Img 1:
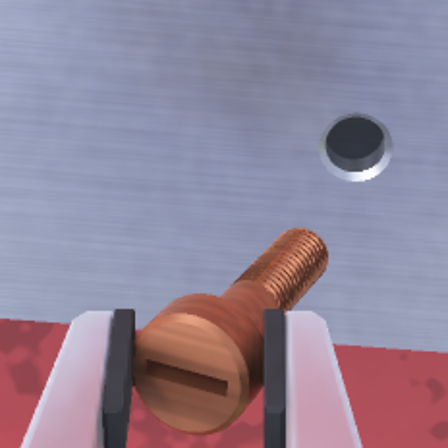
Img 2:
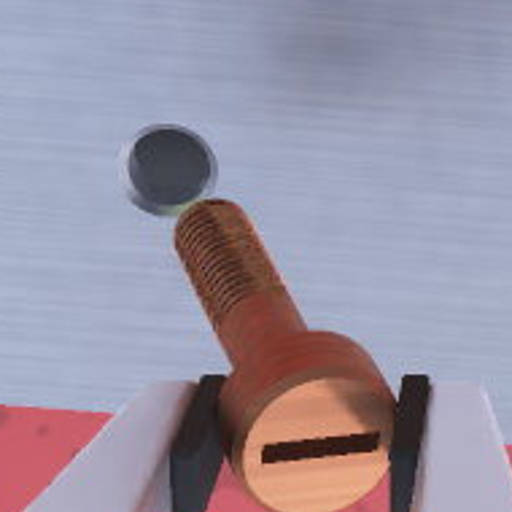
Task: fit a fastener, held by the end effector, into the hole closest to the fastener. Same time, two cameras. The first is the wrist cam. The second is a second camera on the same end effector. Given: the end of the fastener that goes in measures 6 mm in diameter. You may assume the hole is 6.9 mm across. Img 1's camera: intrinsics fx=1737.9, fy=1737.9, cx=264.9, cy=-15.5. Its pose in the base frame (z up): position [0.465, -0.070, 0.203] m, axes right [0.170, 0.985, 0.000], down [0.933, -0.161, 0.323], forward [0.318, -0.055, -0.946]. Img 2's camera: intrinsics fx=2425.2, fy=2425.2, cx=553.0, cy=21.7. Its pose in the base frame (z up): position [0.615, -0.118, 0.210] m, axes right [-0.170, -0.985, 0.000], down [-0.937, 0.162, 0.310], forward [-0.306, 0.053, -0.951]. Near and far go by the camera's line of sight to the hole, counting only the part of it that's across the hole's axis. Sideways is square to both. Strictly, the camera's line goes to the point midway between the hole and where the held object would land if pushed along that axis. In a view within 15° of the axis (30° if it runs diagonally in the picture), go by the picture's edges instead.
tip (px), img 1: (302, 253)
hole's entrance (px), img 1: (355, 147)
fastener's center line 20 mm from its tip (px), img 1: (231, 329)
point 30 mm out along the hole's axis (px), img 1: (371, 274)
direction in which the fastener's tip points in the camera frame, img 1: [0.35, -0.21, 0.91]
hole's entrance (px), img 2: (167, 170)
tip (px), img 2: (211, 231)
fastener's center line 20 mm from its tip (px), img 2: (278, 364)
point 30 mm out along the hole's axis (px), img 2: (104, 325)
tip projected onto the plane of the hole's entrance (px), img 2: (243, 137)
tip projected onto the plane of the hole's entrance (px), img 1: (299, 171)
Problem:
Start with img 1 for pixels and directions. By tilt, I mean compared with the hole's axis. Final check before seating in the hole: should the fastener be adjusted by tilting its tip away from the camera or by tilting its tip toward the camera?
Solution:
It should be adjusted by tilting its tip 7.5° toward the camera.
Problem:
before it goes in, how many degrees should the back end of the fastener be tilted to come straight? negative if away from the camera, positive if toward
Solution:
-7.5°
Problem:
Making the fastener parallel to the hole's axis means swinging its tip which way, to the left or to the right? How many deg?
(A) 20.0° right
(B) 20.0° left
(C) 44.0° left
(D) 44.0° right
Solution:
B
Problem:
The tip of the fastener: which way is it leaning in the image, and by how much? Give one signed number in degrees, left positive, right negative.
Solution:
-20.0°
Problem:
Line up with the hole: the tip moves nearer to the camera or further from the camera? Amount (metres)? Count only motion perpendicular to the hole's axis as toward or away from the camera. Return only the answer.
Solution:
0.002 m nearer
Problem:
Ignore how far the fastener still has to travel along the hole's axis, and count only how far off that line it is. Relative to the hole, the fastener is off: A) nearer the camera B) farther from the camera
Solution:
B
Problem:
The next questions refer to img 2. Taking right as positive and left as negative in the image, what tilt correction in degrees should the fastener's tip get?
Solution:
21.2°
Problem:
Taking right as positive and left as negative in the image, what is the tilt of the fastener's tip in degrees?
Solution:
-21.2°
